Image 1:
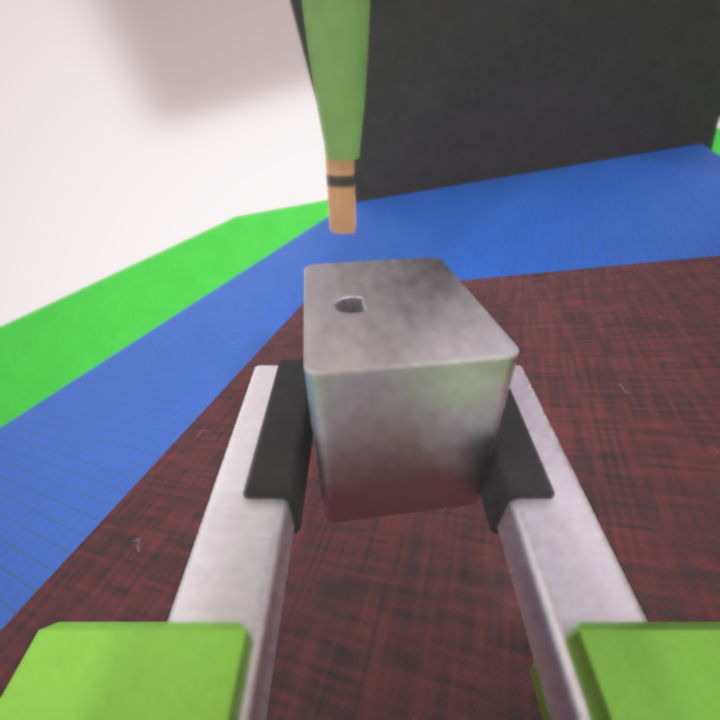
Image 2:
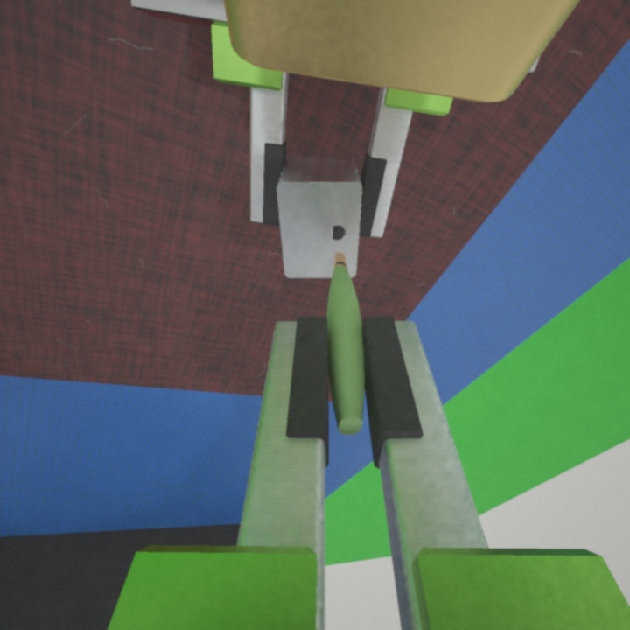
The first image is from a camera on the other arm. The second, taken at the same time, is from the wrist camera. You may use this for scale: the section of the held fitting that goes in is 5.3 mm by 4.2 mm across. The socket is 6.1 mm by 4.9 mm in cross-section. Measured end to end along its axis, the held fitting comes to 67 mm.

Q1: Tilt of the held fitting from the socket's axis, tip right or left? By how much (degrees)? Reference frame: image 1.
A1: 0°

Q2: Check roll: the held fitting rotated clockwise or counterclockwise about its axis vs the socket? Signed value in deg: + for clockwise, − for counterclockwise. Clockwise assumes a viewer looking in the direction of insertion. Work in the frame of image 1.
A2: +9

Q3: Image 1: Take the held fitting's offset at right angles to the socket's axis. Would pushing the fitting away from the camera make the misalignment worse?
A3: Yes

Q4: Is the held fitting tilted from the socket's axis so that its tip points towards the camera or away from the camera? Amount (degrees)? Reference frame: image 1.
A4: 0°
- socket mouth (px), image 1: (352, 304)
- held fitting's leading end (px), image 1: (346, 229)
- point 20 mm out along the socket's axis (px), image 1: (347, 174)
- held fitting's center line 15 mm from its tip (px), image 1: (341, 119)
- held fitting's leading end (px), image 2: (338, 258)
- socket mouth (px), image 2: (337, 233)
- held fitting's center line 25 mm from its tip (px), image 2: (341, 300)
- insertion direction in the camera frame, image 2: [0.01, -0.64, 0.77]
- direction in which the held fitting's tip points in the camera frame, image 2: [0.01, -0.64, 0.77]
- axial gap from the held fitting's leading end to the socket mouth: 0.011 m
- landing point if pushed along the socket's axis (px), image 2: (337, 243)
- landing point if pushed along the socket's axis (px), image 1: (348, 293)

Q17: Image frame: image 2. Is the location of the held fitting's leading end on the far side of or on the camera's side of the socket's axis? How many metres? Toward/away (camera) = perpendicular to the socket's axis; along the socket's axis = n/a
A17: 0.004 m to the far side

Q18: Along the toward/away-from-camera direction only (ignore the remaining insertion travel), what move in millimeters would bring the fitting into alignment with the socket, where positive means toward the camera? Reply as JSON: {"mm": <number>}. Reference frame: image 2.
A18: {"mm": 4}

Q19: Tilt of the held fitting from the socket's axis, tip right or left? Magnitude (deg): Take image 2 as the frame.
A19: 0°
